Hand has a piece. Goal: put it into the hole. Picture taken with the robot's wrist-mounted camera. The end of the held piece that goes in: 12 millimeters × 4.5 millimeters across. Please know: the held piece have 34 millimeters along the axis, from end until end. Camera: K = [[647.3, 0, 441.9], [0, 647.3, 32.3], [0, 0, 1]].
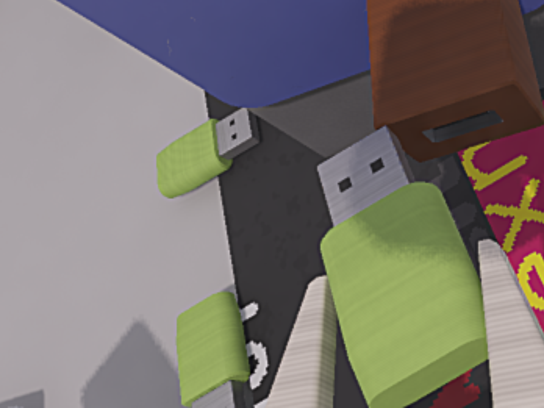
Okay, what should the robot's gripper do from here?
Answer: Tilt the piece's back end 14° left and 12° away from the camera, pivoting on its tip. Twist it 4° counterclockwise, as seen from its back end. Move the piece 17 mm right and 4 mm away from the camera. Then slide it straight in.
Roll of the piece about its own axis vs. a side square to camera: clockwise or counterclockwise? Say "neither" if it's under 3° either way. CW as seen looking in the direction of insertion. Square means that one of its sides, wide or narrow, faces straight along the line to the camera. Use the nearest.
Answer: counterclockwise
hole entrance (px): (462, 126)
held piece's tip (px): (357, 151)
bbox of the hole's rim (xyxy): [421, 109, 504, 143]
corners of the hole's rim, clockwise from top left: (421, 132), (493, 109), (504, 121), (434, 143)
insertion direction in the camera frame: [-0.11, -0.81, 0.58]
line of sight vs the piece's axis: 52°
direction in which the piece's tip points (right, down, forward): [-0.35, -0.63, 0.70]
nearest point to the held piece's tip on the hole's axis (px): (466, 152)
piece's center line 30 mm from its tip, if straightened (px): (367, 375)
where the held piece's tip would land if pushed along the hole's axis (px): (356, 125)
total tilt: 18°
